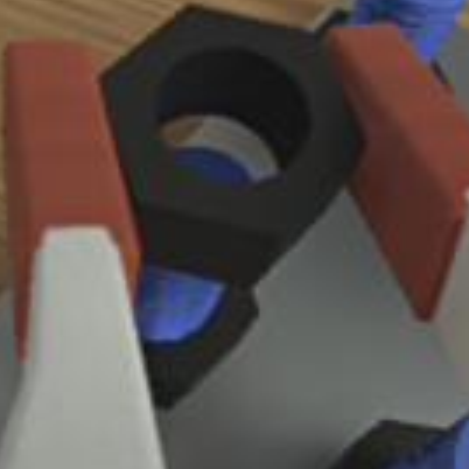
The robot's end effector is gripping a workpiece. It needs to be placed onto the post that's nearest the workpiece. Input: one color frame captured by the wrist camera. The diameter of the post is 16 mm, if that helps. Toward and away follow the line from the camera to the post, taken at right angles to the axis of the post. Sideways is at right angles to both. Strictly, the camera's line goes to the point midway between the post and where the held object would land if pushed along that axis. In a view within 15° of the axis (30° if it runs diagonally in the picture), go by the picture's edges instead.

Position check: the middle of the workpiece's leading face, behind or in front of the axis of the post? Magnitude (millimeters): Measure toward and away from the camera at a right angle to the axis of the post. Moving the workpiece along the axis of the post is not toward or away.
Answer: 0 mm
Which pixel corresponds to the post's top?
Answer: (198, 198)
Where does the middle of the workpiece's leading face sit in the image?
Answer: (208, 176)
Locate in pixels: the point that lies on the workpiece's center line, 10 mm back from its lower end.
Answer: (226, 129)
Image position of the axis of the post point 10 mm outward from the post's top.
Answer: (215, 155)
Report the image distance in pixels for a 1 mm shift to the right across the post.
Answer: 8.4
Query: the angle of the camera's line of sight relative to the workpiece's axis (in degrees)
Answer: 31.4°
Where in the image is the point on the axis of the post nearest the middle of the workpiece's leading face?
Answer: (207, 175)
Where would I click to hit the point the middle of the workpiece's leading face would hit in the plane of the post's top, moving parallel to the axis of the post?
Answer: (198, 199)
